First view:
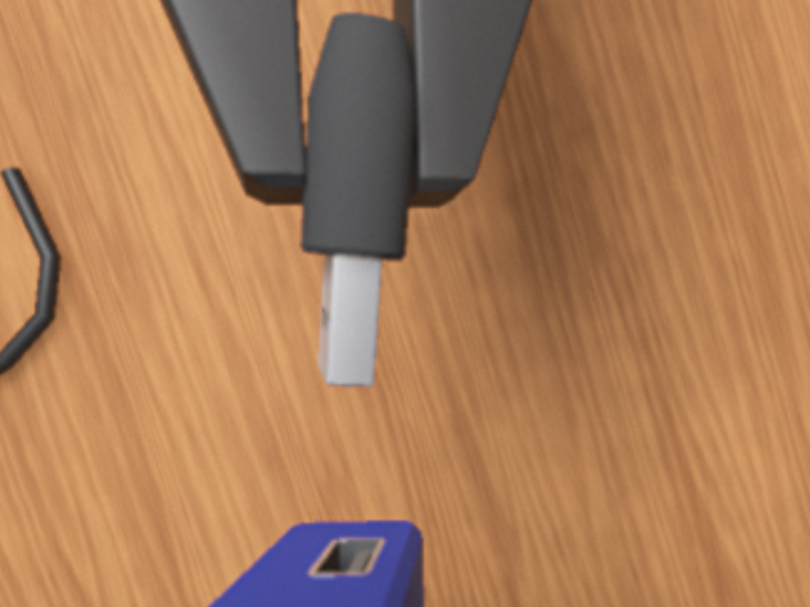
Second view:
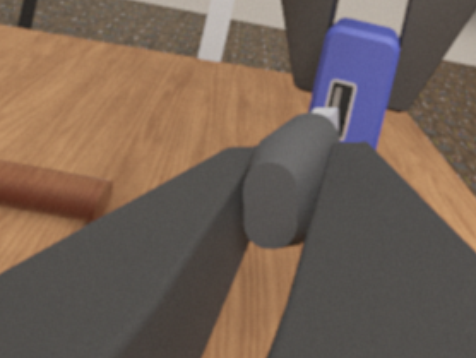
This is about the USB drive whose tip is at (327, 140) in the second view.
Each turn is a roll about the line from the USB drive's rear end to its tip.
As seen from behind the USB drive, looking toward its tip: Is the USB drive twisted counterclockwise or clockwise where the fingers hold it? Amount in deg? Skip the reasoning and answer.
0°
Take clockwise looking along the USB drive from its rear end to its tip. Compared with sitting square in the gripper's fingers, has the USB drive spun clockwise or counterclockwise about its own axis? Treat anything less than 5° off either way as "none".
none
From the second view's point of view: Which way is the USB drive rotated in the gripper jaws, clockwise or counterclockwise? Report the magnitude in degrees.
0°
